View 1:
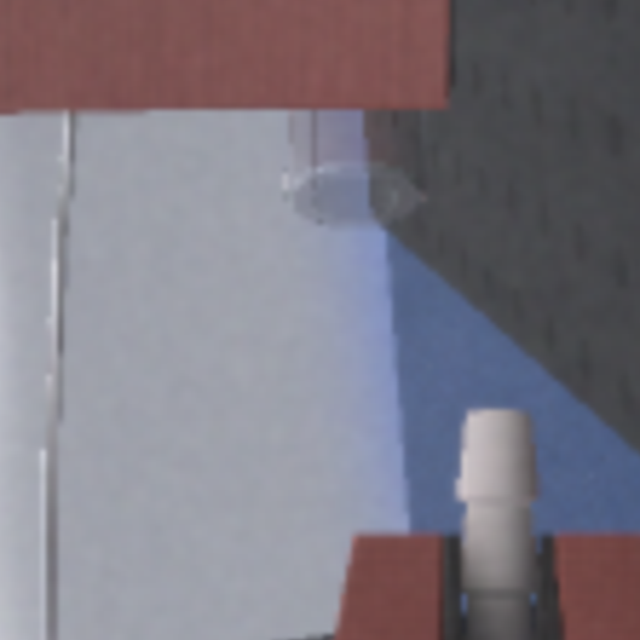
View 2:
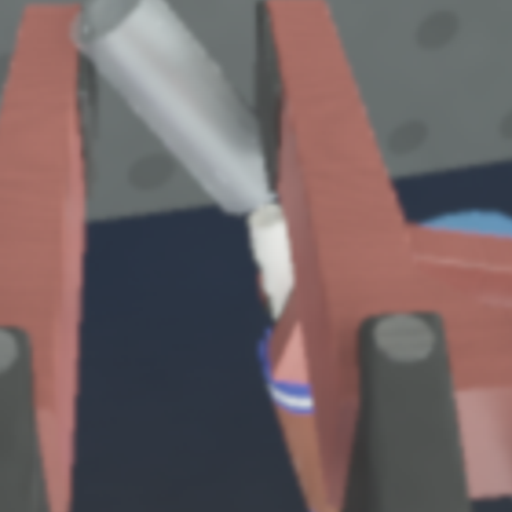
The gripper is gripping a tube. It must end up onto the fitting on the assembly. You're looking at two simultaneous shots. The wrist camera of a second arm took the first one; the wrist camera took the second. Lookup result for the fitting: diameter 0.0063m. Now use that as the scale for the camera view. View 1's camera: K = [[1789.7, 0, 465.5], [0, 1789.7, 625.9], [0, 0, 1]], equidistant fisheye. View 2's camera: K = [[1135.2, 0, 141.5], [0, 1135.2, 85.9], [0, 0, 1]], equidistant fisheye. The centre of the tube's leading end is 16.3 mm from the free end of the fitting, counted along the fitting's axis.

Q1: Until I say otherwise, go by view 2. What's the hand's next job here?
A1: Tilt the tube's rear end 19° right, pivoting on its leading end. Move the tube 11 mm farther from the camera. Then slide it straight on.

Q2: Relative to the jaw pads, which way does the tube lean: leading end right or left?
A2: right
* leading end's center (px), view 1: (355, 199)
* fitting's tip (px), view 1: (499, 411)
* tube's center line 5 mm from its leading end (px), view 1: (355, 142)
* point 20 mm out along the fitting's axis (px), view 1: (498, 152)
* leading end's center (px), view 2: (256, 180)
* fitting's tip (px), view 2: (267, 217)
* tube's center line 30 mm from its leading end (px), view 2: (113, 15)
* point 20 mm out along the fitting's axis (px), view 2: (235, 107)
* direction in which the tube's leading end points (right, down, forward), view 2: [0.58, 0.65, 0.49]
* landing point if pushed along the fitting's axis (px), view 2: (282, 269)
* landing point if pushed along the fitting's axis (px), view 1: (354, 411)

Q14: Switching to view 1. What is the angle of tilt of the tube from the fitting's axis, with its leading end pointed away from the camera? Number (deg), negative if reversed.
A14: -19
